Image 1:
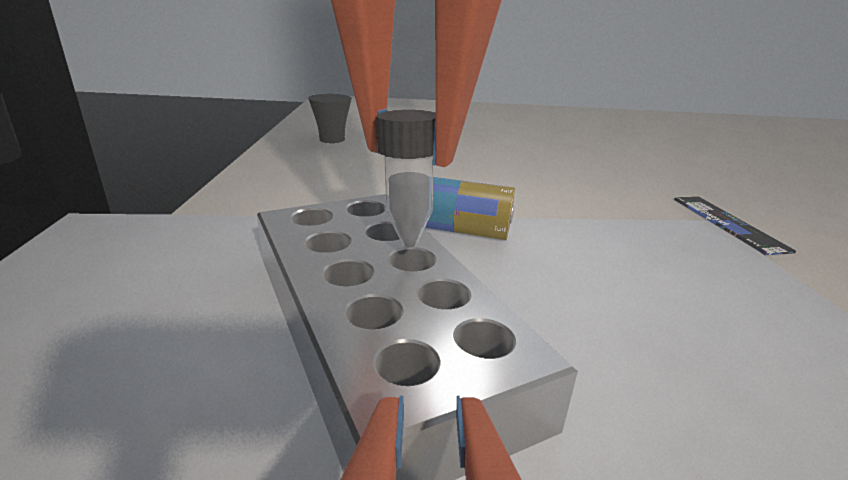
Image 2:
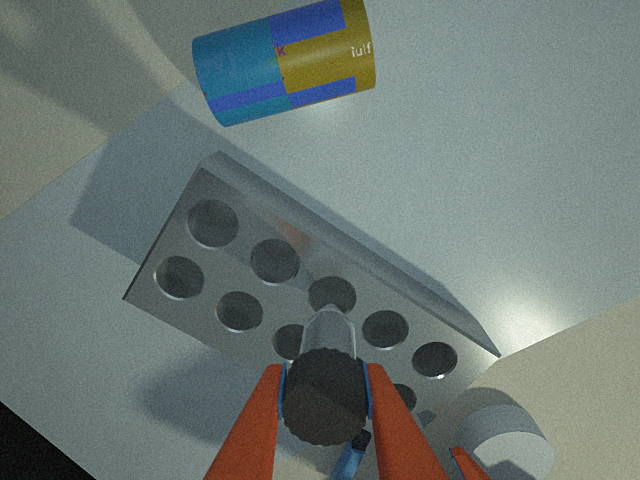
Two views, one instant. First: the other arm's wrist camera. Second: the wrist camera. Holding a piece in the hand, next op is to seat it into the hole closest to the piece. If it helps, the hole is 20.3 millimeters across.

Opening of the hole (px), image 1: [412, 258]
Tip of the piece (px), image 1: [409, 247]
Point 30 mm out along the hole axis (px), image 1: [414, 196]
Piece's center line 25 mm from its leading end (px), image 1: [409, 193]
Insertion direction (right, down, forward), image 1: [-0.04, 0.88, 0.46]
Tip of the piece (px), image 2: [330, 308]
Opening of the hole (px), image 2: [331, 298]
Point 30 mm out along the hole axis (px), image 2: [333, 340]
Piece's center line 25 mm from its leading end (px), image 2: [328, 344]
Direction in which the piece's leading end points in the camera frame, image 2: [0.06, -0.35, 0.93]
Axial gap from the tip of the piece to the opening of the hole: 0.0063 m
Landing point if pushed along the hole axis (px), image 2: [330, 300]
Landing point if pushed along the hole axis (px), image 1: [409, 259]
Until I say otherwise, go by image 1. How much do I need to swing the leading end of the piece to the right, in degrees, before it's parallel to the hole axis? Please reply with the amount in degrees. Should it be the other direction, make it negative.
-2
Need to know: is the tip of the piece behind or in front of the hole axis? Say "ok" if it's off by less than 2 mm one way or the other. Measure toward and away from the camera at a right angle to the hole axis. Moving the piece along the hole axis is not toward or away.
ok
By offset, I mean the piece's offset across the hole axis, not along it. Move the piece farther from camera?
Yes
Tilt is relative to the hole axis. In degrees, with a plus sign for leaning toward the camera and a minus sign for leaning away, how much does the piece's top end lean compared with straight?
-2°
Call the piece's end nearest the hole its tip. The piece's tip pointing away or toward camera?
toward
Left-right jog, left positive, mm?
-1.1 mm
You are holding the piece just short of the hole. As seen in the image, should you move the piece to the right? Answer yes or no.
Yes
